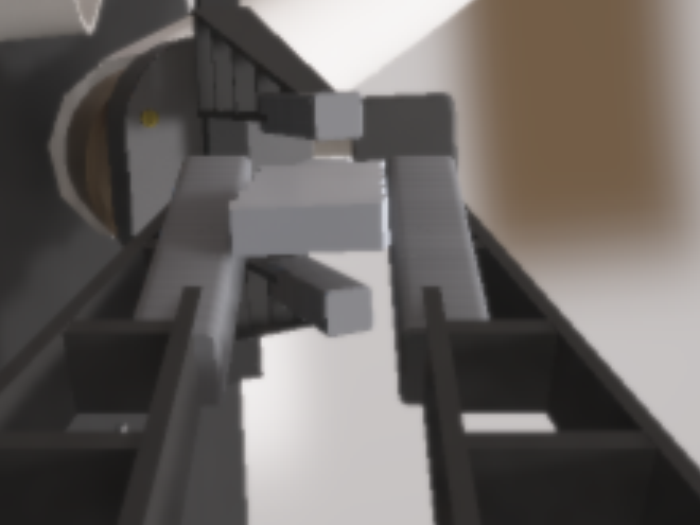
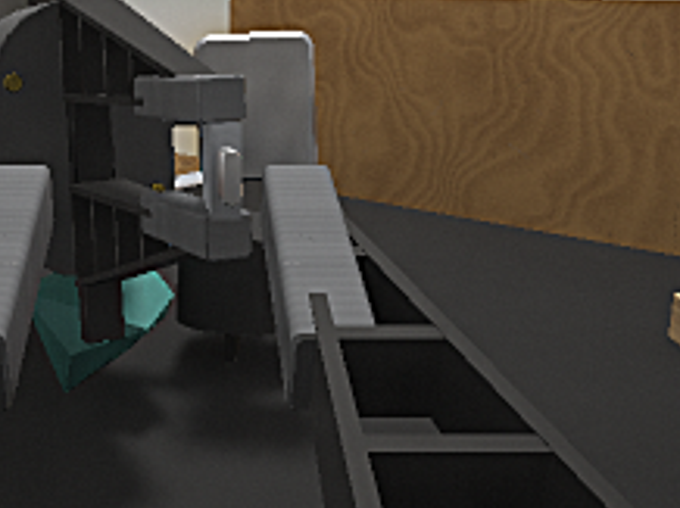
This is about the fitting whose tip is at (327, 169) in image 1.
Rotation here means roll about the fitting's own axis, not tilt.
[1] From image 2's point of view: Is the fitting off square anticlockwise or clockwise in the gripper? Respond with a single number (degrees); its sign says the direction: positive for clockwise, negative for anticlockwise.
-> 2.8
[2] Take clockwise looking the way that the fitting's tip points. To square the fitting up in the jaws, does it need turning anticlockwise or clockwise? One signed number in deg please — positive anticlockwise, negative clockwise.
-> -2.8
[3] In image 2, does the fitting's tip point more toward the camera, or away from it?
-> toward
